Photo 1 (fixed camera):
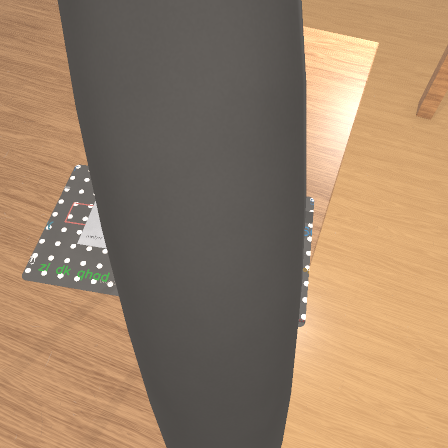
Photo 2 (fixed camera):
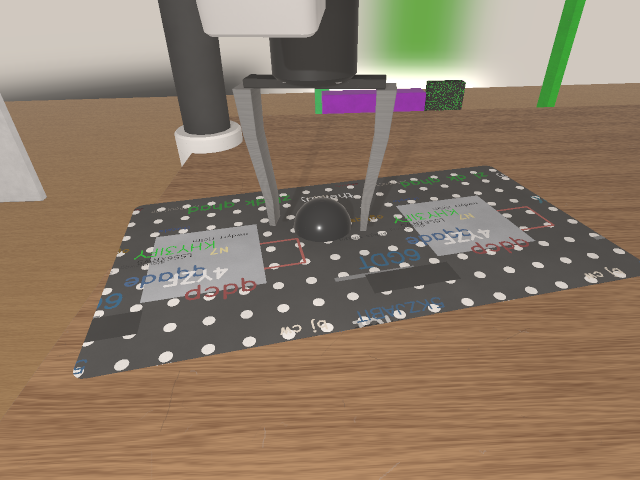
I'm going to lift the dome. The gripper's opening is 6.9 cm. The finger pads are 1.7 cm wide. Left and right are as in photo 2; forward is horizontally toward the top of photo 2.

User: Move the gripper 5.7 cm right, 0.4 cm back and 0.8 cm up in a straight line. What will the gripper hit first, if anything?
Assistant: The dome
